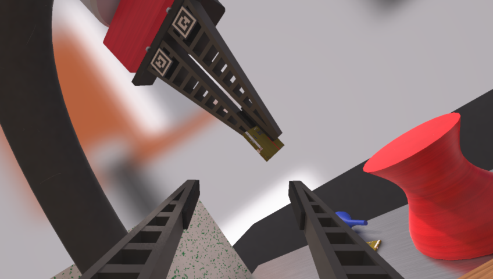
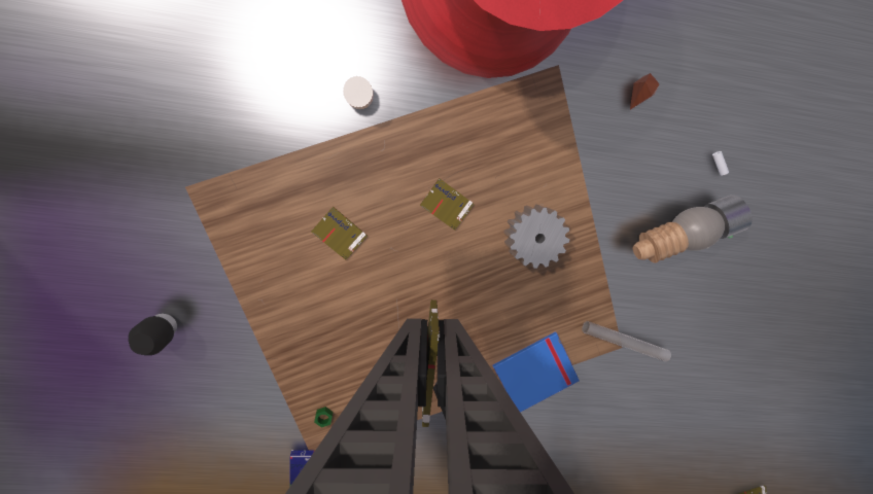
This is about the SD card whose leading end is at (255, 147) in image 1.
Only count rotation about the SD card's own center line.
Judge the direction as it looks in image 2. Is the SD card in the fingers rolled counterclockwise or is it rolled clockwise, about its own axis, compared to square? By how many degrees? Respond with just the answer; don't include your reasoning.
1 deg counterclockwise
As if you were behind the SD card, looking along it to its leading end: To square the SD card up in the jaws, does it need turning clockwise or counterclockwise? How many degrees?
1 deg clockwise
